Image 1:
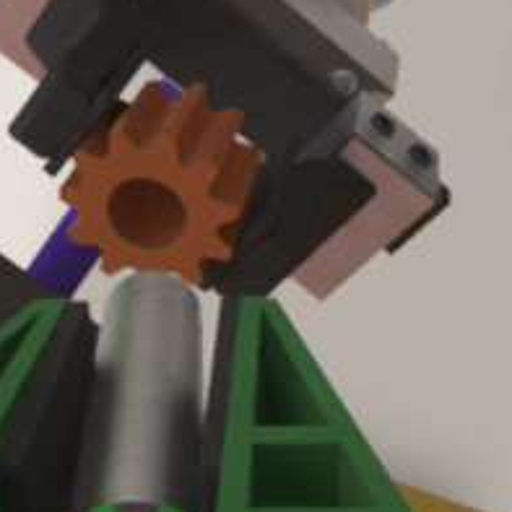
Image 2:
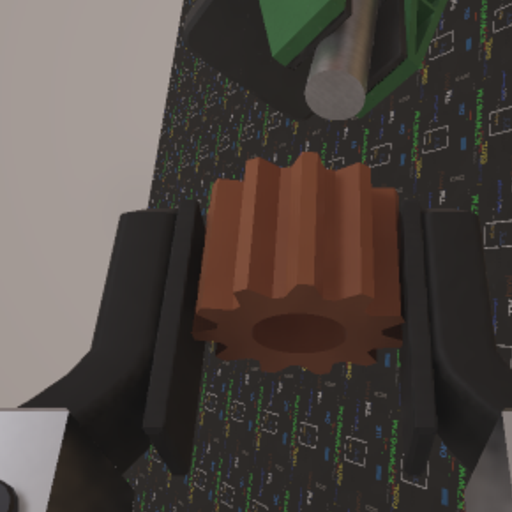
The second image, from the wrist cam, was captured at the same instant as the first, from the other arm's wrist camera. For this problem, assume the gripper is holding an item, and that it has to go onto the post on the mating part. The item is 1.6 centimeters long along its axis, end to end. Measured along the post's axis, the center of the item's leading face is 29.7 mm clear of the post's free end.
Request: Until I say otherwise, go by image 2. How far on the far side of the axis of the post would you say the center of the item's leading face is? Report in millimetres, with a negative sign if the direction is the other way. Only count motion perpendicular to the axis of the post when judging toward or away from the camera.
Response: -2.3

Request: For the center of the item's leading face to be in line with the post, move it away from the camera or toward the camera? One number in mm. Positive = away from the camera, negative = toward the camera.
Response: 2.3

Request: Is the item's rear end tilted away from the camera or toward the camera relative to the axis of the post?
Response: away

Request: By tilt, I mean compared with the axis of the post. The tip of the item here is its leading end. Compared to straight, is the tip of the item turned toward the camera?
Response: Yes

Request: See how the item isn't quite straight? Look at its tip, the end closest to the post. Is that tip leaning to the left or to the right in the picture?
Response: Left

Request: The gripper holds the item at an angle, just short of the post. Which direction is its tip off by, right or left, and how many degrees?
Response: Left, 8 degrees

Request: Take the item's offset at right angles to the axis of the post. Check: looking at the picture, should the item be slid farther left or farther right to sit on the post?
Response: Farther right

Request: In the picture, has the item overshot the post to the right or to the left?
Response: It has overshot to the left.
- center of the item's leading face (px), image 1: (146, 214)
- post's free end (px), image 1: (152, 314)
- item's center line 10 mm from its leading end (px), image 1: (166, 177)
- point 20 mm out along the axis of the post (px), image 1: (158, 233)
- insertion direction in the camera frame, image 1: [0.04, 0.36, -0.93]
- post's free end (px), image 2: (334, 95)
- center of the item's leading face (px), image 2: (304, 209)
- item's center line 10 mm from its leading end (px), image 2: (301, 281)
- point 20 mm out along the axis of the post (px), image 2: (318, 175)
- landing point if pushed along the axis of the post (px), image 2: (332, 82)
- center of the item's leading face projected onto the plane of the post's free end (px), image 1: (134, 329)
